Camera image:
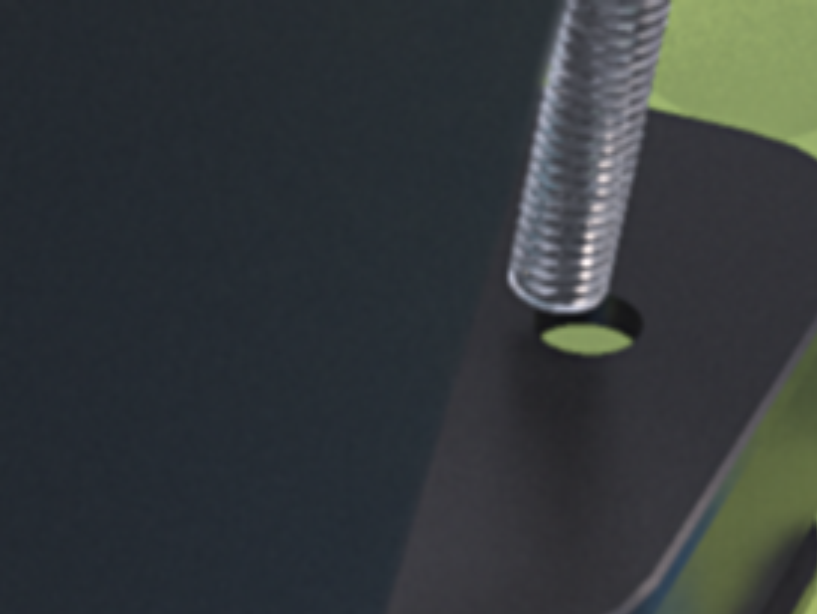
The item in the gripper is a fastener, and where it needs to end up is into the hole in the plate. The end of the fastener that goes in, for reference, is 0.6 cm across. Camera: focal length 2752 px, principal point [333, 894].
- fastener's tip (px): [556, 285]
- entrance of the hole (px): [588, 321]
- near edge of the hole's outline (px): [586, 352]
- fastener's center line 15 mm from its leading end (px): [604, 60]
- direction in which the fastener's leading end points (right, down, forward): [-0.12, 0.66, 0.74]
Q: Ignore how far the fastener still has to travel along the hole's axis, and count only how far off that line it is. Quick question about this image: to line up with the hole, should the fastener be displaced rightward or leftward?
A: It should be displaced rightward.
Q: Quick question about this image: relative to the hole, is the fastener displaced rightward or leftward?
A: It's displaced leftward.
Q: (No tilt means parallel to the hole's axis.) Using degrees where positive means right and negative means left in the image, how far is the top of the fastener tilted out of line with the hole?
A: 7°
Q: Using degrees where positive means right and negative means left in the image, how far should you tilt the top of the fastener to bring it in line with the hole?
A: -7°
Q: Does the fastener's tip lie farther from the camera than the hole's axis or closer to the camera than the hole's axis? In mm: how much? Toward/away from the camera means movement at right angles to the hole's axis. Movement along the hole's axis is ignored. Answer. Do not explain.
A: farther, 0.4 mm
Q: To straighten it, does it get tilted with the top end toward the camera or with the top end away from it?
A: Top away
